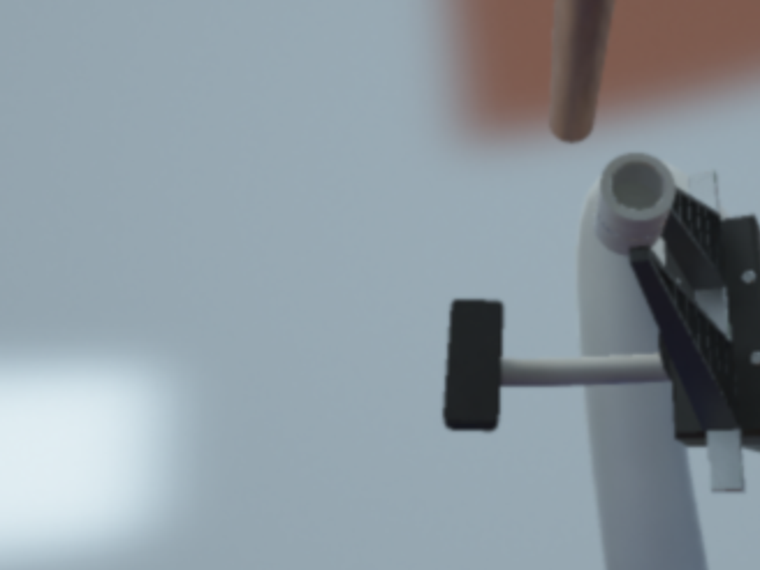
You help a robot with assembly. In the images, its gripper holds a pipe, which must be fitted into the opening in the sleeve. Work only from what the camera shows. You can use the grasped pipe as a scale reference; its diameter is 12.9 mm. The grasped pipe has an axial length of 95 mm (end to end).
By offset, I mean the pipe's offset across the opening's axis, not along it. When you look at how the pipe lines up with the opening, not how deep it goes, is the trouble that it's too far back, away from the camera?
Yes
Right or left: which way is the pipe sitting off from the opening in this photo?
left
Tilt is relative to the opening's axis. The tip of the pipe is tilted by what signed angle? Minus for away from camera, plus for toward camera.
-5.8°
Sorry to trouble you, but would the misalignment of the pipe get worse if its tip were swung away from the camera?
Yes
